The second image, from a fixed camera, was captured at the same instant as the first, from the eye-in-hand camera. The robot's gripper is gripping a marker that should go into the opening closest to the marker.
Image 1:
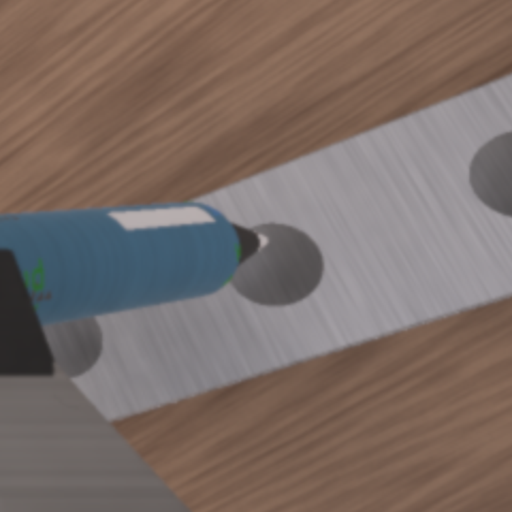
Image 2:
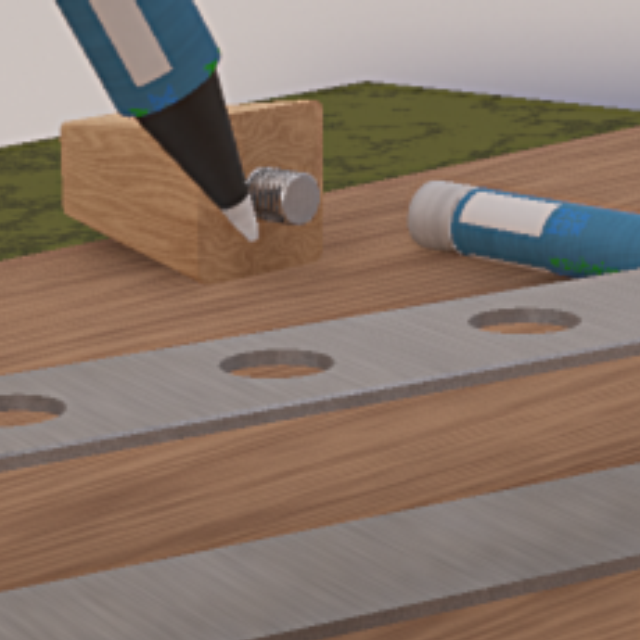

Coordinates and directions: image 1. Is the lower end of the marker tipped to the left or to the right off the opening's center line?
right
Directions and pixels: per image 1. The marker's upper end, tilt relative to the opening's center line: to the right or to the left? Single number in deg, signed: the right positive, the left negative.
-28
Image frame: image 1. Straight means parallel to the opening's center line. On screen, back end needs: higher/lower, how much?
Higher, 9°
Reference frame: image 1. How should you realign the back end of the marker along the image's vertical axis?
Tilt it up
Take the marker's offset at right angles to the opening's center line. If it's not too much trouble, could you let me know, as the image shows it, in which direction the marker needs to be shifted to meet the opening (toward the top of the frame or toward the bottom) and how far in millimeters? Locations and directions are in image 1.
Toward the bottom of the frame, 1.8 mm
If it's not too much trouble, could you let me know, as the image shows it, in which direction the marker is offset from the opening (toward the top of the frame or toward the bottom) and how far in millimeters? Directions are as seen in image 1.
Toward the top of the frame, 1.8 mm
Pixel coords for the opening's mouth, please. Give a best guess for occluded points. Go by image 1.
(273, 264)
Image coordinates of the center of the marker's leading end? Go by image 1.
(263, 240)
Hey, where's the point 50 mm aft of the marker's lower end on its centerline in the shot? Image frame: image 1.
(67, 264)
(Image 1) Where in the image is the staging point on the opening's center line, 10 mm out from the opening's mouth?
(278, 256)
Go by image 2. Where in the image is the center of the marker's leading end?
(254, 237)
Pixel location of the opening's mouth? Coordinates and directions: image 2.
(276, 363)
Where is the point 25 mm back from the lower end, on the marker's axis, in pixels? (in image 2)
(154, 56)
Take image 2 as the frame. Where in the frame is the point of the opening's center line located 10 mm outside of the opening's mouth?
(276, 279)
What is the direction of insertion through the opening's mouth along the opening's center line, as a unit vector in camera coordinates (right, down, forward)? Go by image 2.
[0.06, 0.92, 0.40]
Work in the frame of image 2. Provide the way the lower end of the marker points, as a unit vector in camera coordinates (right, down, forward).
[0.50, 0.69, 0.52]
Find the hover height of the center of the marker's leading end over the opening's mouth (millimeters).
14.7 mm
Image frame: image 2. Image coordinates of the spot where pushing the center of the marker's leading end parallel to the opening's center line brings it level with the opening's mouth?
(255, 361)
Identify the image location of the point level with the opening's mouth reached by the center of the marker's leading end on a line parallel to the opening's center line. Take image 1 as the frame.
(256, 254)
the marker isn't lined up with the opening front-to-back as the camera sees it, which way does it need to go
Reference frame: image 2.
forward, toward the camera
